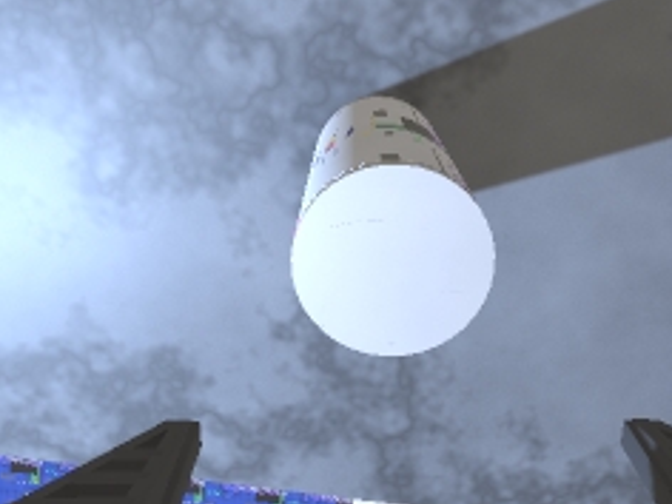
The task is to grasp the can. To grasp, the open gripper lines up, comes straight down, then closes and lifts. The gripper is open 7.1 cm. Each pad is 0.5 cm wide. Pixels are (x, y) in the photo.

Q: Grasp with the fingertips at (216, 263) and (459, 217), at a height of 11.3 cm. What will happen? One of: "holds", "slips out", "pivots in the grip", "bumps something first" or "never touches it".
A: bumps something first
